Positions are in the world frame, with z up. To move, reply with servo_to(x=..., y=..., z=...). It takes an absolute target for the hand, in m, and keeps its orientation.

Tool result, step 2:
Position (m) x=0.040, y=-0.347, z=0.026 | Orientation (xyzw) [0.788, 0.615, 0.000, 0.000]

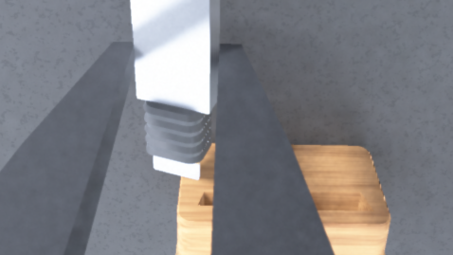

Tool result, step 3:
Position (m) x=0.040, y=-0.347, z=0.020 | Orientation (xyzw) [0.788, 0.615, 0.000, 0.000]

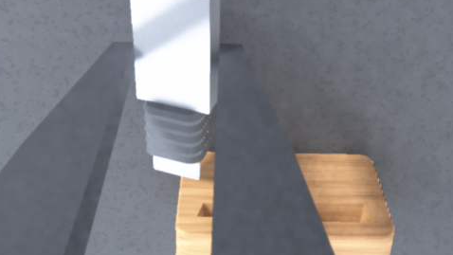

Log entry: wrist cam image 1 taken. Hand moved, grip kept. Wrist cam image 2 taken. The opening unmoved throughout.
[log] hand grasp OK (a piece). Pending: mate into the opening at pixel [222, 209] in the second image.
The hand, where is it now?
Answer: x=0.040, y=-0.347, z=0.020
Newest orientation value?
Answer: [0.788, 0.615, 0.000, 0.000]
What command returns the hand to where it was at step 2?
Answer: servo_to(x=0.040, y=-0.347, z=0.026)
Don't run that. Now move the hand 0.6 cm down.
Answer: servo_to(x=0.040, y=-0.347, z=0.014)
